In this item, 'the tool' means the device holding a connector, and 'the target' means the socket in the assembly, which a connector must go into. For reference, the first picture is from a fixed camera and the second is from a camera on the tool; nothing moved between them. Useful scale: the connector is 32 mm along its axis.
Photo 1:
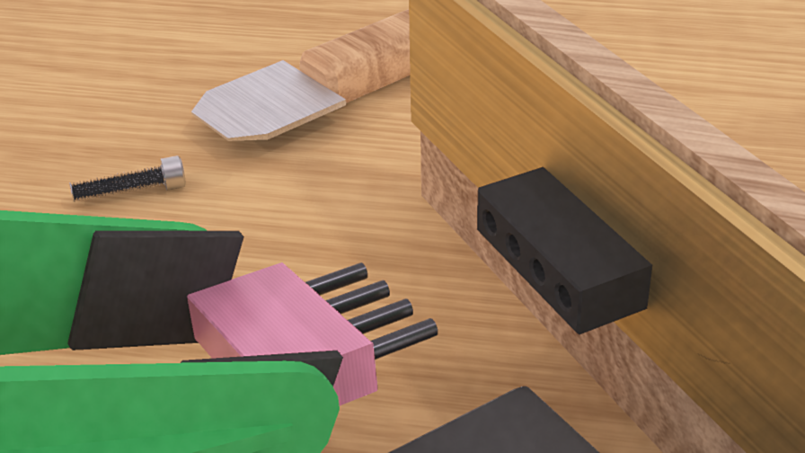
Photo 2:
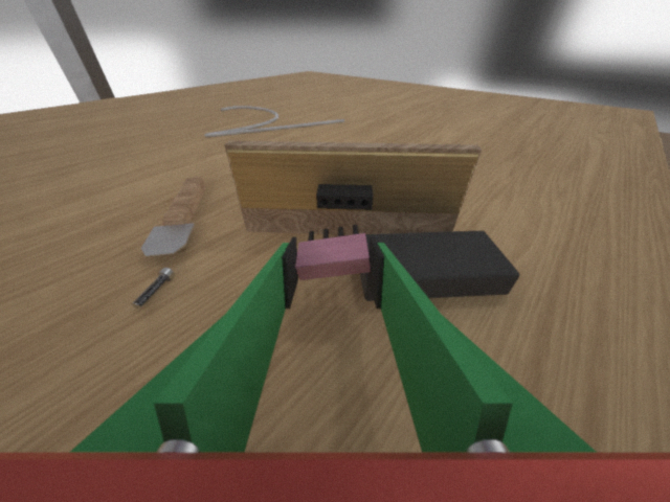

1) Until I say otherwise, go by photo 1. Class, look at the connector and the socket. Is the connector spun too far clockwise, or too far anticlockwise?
anticlockwise
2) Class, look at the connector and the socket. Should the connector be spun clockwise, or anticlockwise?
clockwise
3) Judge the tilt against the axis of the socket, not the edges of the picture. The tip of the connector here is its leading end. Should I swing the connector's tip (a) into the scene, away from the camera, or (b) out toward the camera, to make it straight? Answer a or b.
b
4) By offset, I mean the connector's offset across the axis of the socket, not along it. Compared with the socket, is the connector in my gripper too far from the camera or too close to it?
It's too far from the camera.
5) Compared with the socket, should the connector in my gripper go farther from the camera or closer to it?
It should go closer to the camera.
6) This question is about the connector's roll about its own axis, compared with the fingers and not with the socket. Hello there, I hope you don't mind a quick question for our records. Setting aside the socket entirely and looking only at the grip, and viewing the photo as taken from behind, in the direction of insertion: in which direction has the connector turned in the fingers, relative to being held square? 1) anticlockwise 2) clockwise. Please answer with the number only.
1
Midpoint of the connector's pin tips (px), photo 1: (396, 297)
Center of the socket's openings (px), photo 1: (524, 258)
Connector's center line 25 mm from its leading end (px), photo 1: (265, 345)
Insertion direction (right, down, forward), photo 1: [0.89, -0.29, 0.36]
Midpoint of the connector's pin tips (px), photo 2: (333, 229)
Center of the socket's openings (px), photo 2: (344, 202)
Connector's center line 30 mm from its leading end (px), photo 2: (333, 267)
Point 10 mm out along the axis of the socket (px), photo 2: (344, 211)
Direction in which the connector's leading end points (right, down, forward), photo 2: [0.00, -0.61, 0.79]
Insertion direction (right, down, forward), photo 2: [0.05, -0.63, 0.77]
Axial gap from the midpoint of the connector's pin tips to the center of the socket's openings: 22 mm
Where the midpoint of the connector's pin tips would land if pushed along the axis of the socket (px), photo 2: (335, 208)
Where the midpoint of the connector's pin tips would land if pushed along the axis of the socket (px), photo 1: (507, 259)
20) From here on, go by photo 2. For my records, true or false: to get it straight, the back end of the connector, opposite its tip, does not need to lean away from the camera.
False
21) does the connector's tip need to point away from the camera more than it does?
no
